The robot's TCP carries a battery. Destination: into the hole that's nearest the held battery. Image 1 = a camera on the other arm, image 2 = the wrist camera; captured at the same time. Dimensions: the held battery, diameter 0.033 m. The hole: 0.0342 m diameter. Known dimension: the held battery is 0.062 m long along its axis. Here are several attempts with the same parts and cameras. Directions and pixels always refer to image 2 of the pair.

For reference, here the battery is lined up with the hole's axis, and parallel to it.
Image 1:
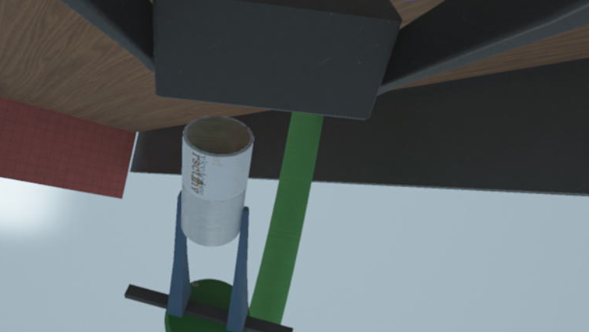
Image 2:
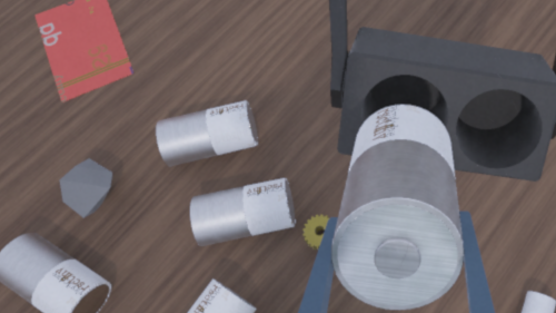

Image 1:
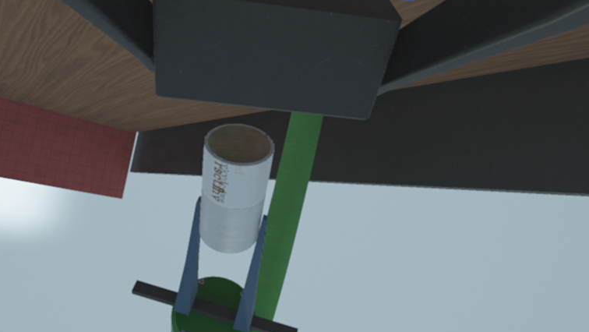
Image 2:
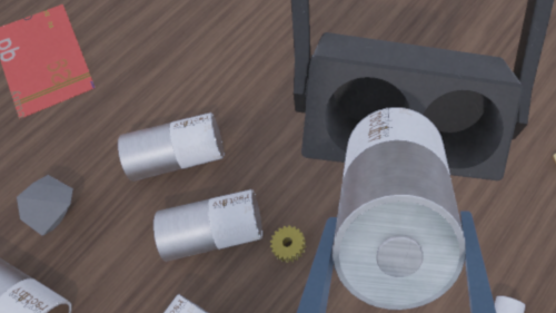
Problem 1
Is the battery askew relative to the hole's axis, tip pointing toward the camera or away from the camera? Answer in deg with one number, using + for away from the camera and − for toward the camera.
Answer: 0.0

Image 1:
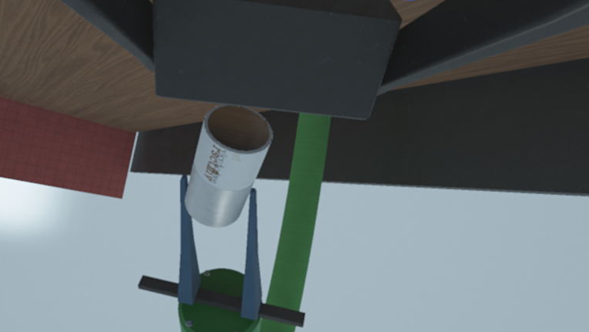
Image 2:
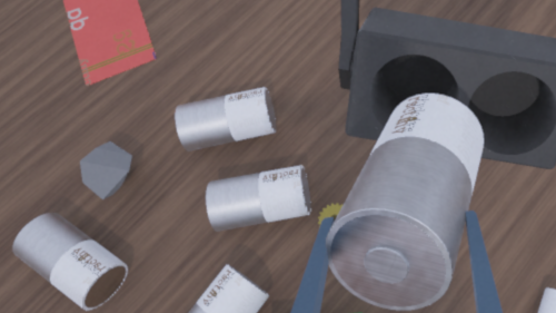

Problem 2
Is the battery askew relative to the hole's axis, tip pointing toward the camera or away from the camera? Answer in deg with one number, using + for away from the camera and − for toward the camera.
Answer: -8.0

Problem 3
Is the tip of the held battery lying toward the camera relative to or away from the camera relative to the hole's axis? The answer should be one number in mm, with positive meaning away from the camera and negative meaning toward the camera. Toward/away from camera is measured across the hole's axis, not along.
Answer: 3.0

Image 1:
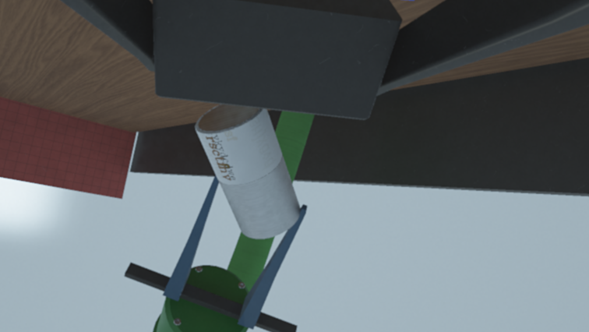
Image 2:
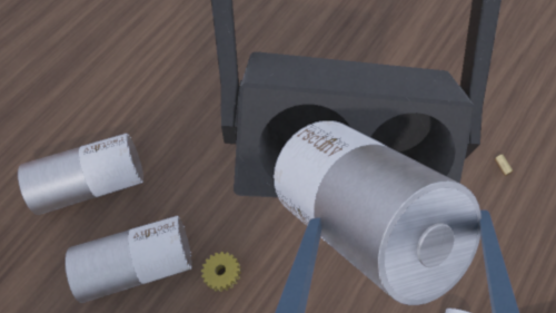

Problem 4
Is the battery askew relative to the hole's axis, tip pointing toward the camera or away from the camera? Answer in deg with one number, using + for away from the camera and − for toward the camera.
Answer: 4.9

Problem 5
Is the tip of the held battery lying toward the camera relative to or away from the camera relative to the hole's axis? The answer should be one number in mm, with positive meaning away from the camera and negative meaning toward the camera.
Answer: -0.3

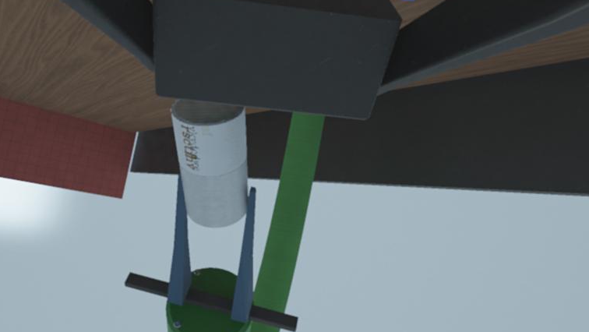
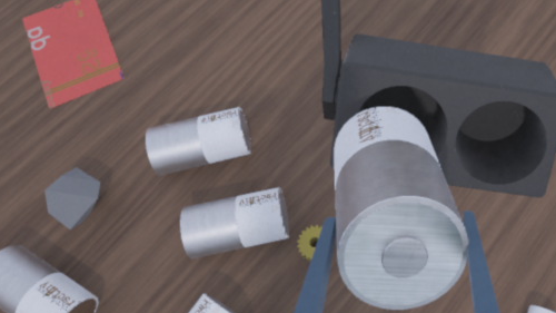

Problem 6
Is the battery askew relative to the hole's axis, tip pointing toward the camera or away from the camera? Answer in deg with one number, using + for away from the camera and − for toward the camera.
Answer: 1.5

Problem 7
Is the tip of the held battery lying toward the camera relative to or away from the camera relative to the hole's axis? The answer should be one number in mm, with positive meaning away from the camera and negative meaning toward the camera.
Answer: 1.7

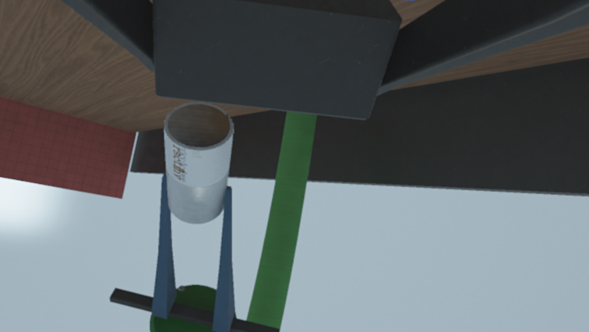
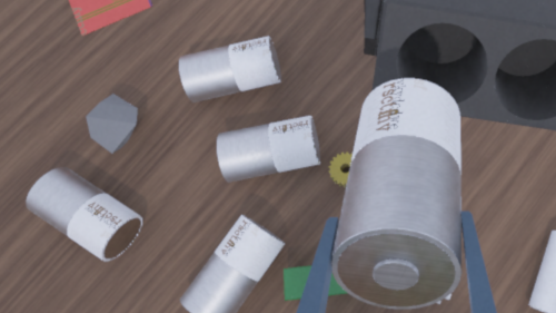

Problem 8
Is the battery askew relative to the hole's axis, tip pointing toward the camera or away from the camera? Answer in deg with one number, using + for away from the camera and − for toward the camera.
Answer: -9.2

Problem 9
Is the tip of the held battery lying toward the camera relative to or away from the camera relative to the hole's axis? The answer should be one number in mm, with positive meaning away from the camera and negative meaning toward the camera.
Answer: 5.3
